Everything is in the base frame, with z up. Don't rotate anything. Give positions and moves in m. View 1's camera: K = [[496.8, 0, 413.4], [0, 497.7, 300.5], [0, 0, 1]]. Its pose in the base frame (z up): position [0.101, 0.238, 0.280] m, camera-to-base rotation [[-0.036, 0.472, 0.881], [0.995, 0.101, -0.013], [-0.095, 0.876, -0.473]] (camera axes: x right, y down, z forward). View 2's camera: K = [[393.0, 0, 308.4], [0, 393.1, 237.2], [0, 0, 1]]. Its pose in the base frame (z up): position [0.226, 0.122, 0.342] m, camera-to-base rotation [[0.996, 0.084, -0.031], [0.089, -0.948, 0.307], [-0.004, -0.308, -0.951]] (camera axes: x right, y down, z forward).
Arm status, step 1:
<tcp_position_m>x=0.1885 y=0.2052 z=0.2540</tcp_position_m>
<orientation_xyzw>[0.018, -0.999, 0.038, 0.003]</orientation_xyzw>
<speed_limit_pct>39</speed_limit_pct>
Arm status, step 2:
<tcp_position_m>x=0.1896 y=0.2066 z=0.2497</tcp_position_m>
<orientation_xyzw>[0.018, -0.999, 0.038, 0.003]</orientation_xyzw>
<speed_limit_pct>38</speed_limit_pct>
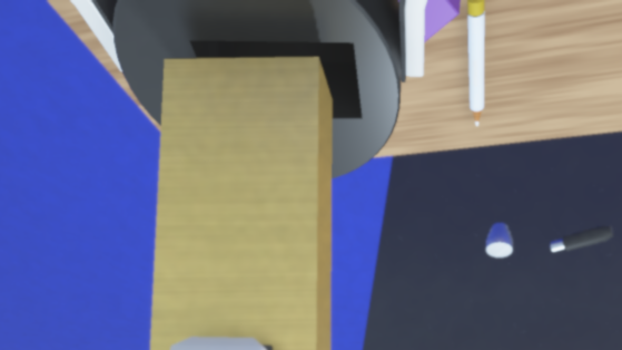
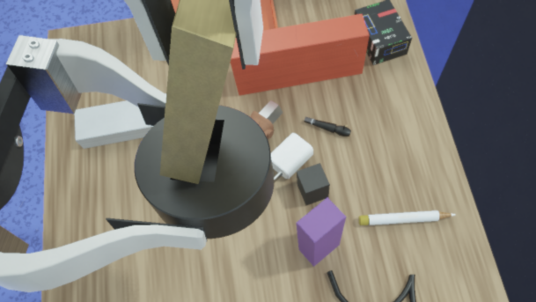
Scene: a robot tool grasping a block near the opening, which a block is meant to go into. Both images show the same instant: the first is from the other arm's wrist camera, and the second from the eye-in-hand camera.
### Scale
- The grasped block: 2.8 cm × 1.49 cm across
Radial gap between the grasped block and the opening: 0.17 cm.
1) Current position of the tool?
x=0.1896 y=0.2066 z=0.2497
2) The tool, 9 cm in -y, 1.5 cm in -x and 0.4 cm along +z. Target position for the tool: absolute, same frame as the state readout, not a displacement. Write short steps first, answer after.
Now at x=0.1896 y=0.2066 z=0.2497
Move by x=-0.0150 y=-0.0900 z=0.0040
x: 0.1896 - 0.0150 = 0.1746
y: 0.2066 - 0.0900 = 0.1166
z: 0.2497 + 0.0040 = 0.2537
Answer: x=0.1746 y=0.1166 z=0.2537
